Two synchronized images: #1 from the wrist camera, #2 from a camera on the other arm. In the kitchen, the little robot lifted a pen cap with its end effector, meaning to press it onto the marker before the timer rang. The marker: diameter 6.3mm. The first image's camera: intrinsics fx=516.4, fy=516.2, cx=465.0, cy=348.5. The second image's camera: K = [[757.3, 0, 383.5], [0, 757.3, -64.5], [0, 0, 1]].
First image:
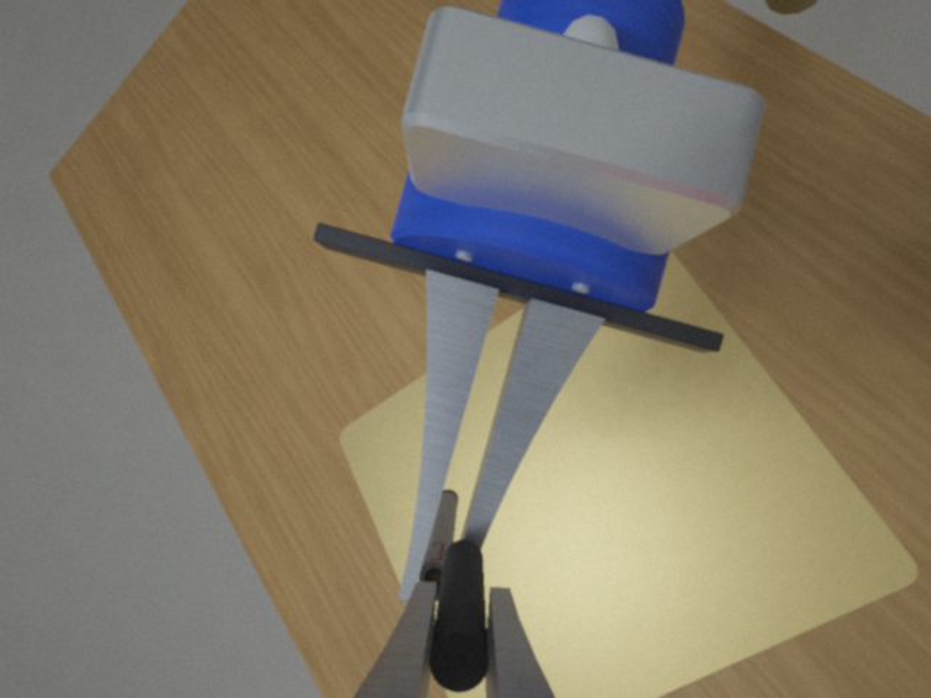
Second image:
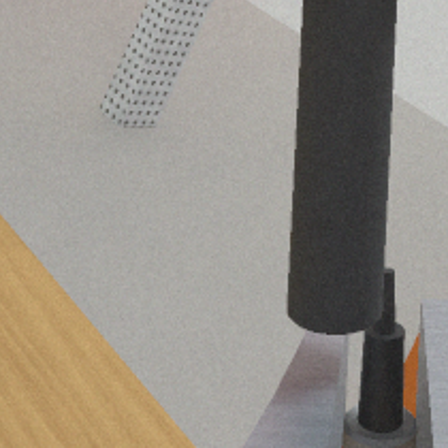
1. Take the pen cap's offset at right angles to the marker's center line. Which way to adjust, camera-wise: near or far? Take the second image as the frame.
Far.
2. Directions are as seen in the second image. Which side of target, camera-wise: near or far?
Near.
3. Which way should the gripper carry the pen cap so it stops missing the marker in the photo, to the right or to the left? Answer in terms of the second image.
It should carry it to the right.
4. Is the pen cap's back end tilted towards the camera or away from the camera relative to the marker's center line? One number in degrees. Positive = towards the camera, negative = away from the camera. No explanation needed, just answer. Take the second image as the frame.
0
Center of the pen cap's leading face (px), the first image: (463, 558)
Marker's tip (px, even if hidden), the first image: (428, 606)
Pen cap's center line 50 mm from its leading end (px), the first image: (459, 655)
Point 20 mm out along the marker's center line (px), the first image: (421, 643)
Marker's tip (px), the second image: (387, 270)
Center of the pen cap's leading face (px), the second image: (334, 312)
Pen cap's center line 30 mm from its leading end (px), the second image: (347, 56)
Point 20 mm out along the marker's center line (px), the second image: (394, 125)
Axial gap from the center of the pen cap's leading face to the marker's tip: 1.5 mm
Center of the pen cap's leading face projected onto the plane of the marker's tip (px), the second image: (333, 325)
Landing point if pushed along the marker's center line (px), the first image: (464, 556)
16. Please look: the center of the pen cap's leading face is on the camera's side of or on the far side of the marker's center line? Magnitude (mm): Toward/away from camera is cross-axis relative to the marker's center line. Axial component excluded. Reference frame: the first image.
Camera's side, 15.6 mm
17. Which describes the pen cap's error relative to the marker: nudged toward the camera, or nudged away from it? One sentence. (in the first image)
It's nudged toward the camera.
